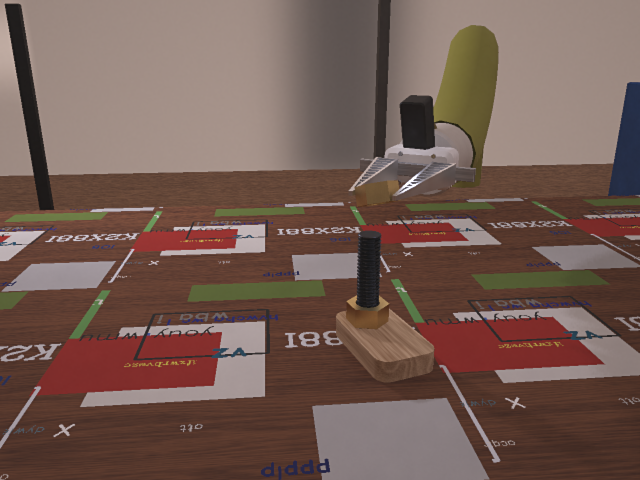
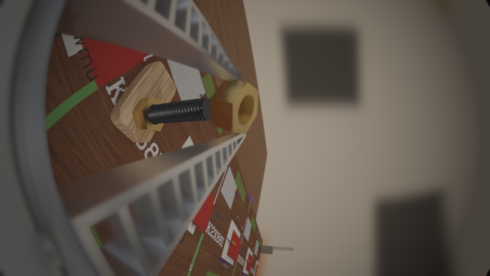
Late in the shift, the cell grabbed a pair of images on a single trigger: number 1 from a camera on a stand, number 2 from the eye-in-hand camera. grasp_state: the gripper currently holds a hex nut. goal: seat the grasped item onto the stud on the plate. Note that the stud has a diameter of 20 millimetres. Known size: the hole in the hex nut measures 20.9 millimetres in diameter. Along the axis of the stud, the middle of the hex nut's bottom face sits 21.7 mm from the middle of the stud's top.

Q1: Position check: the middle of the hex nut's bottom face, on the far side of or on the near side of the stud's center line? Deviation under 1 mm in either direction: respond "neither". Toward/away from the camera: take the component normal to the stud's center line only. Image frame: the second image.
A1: Near side
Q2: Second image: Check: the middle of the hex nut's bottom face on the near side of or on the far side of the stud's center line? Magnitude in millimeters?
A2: Near side, 16.5 mm
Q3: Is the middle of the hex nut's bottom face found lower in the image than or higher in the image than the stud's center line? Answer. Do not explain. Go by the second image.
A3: Higher
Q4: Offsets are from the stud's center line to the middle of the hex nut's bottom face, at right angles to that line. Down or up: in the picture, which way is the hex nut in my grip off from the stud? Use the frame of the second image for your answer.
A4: up
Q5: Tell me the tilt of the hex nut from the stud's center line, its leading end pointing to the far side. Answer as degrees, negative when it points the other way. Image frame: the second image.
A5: 14
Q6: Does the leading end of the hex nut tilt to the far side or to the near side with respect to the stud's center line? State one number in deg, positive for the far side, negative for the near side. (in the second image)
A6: 14
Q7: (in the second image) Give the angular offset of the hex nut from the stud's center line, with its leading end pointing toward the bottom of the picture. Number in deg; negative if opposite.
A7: -15
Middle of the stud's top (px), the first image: (369, 233)
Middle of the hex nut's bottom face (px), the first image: (378, 203)
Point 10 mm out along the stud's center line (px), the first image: (370, 222)
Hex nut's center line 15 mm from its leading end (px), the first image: (376, 186)
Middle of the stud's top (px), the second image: (208, 109)
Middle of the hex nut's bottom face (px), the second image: (225, 104)
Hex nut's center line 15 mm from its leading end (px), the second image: (244, 109)
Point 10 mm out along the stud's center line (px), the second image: (219, 108)
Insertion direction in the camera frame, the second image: [-0.96, 0.01, 0.27]
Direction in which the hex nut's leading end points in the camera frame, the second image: [-0.86, -0.29, 0.42]
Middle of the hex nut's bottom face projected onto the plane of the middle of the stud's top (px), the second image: (198, 107)
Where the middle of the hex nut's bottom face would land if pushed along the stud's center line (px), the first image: (378, 228)
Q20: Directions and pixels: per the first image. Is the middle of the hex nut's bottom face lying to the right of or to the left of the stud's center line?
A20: Right
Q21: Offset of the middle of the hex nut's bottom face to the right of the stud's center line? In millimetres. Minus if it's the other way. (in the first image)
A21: 6.8
